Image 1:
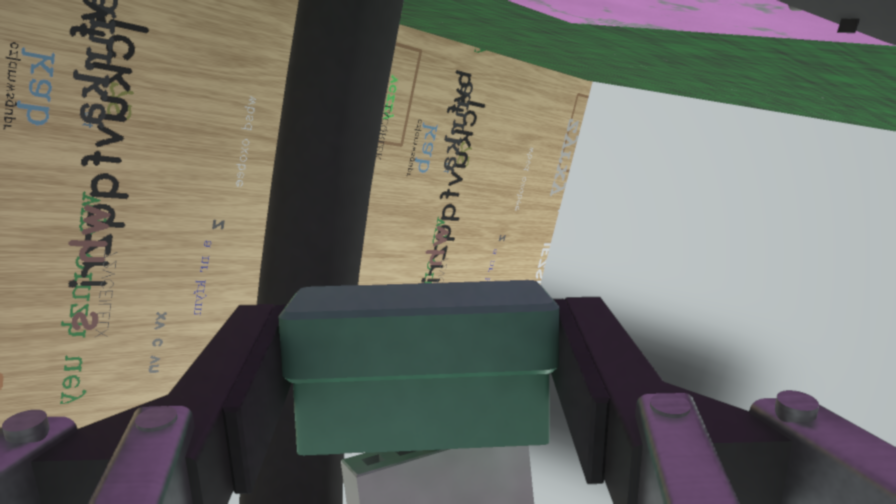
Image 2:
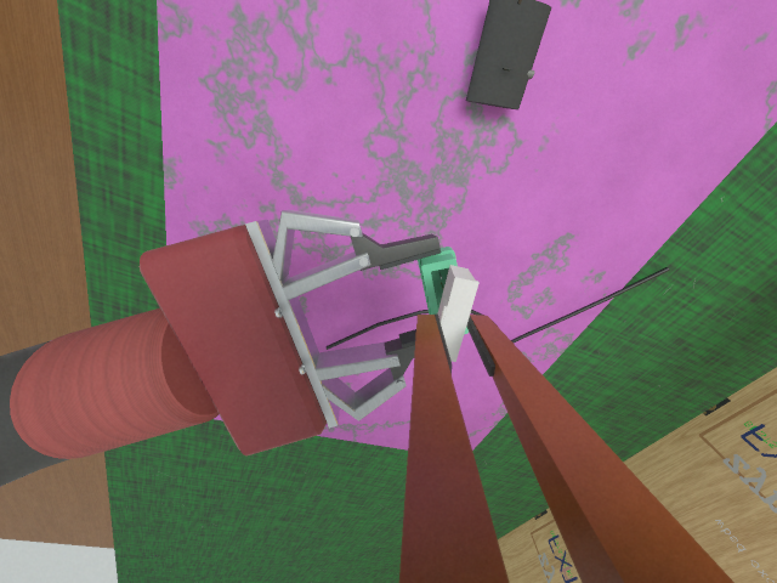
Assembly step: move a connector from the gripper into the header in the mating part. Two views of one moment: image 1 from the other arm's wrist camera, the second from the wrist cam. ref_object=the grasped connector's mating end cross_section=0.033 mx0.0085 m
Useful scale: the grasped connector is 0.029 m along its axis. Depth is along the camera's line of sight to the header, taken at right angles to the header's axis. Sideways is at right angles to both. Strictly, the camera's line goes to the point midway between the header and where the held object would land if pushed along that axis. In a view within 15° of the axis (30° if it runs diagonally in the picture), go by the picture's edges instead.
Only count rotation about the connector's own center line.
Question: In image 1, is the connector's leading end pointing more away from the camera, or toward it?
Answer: toward
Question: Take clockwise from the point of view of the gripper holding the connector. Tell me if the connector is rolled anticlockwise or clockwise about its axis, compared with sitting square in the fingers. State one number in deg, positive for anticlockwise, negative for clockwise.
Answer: -11
